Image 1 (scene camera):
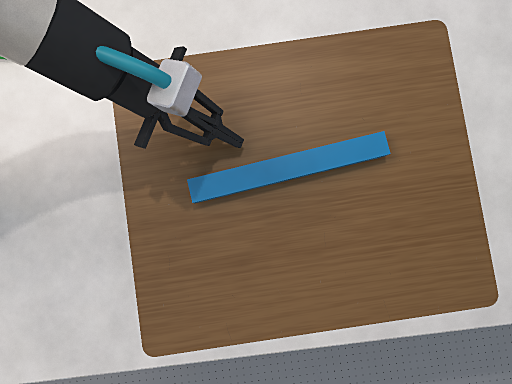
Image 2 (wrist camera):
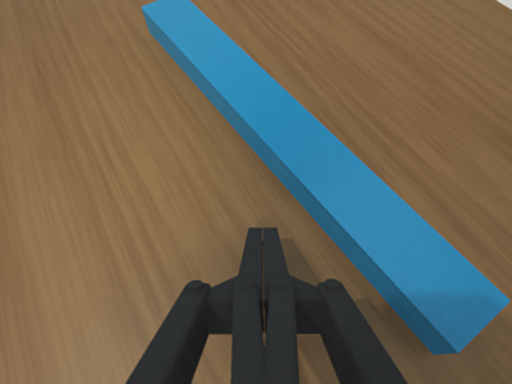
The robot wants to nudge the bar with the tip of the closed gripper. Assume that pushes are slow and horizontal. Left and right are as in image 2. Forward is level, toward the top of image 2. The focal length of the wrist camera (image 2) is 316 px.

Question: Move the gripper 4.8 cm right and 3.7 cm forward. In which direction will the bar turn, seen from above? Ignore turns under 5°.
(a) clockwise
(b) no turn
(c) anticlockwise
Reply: c

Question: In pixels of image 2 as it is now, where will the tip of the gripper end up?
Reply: (355, 169)

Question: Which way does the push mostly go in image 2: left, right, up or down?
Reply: right

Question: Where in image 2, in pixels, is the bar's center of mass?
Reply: (272, 123)

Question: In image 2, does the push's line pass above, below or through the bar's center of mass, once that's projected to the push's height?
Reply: Below it

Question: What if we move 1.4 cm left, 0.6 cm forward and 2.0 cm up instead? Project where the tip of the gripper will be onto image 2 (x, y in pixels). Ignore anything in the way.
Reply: (228, 209)
